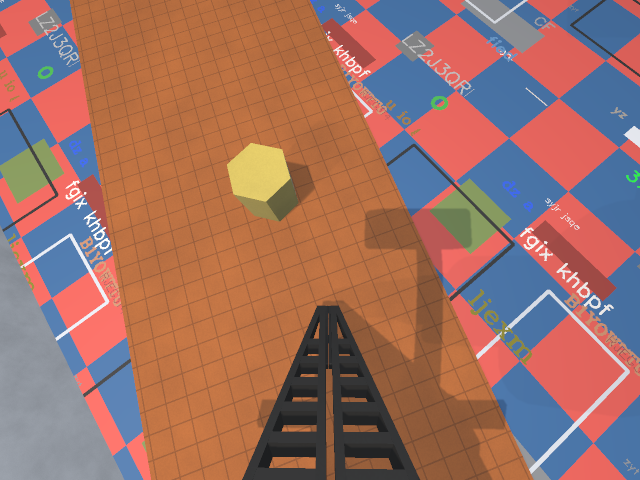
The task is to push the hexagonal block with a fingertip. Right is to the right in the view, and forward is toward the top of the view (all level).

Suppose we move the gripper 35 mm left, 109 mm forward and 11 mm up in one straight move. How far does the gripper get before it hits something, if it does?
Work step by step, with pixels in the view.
Path of the gripper's tip: (328, 308) to (273, 139)
Height above the table: 9 mm to 20 mm
After 67 mm, a finger hits the hexagonal block at (285, 203).
Answer: About 67 mm
